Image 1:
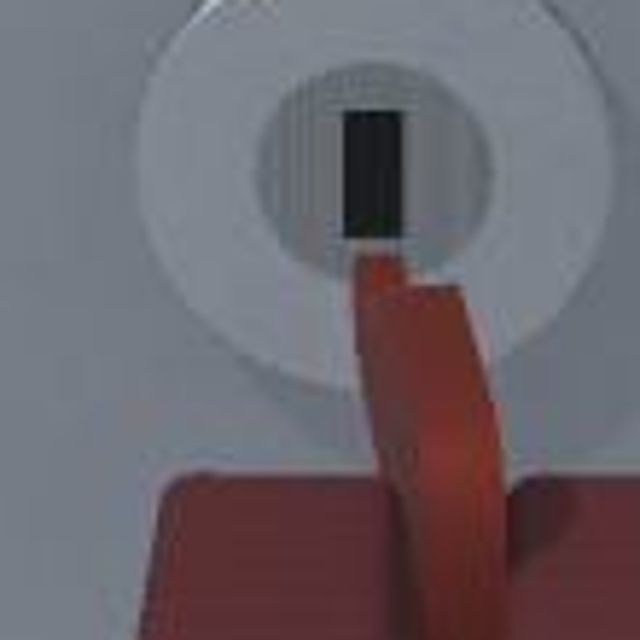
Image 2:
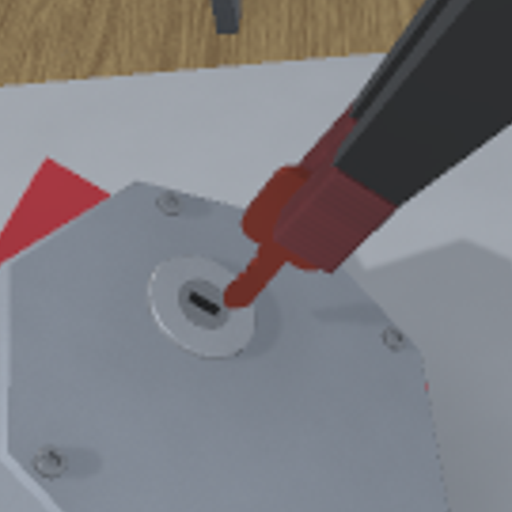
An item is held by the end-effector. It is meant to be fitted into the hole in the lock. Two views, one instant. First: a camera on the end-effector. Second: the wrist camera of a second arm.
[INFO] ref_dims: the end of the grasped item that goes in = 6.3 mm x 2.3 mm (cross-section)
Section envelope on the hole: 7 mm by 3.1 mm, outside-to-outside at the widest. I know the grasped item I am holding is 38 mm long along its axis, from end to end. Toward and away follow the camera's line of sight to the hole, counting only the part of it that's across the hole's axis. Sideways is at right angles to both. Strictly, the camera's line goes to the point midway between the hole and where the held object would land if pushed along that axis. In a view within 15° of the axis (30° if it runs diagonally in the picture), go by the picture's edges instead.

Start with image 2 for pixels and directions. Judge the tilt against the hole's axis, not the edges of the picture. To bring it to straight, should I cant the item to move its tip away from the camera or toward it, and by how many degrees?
Tip away from the camera, 7°
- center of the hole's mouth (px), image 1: [373, 174]
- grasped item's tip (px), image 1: [373, 278]
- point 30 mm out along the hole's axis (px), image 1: [356, 449]
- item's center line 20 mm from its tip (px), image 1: [416, 463]
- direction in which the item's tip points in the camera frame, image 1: [-0.11, -0.23, 0.97]
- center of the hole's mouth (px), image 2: [204, 304]
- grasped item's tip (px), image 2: [229, 304]
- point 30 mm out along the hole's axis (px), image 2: [274, 227]
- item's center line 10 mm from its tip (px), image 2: [253, 275]
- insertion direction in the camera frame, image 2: [-0.57, 0.52, 0.63]
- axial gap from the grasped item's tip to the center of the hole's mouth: 3.8 mm
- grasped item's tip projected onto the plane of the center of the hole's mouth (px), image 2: [220, 313]
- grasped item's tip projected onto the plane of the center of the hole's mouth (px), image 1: [375, 247]

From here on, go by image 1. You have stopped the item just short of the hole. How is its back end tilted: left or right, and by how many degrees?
Right, 7°
